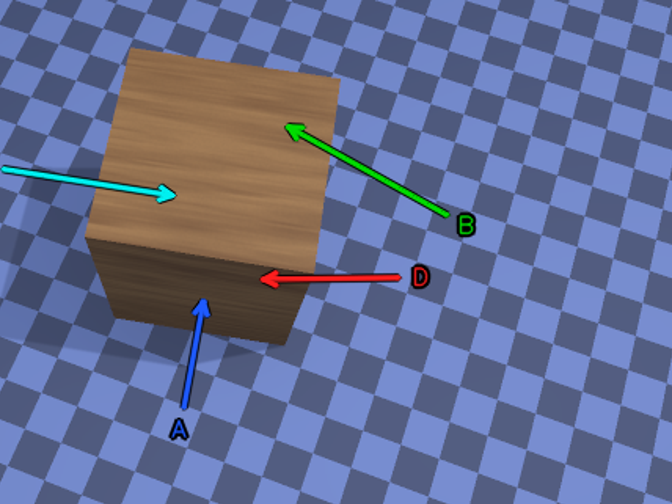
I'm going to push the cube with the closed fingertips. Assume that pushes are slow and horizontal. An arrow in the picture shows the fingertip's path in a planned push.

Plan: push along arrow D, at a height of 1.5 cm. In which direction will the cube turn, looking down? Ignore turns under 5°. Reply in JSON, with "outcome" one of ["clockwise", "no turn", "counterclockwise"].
{"outcome": "clockwise"}
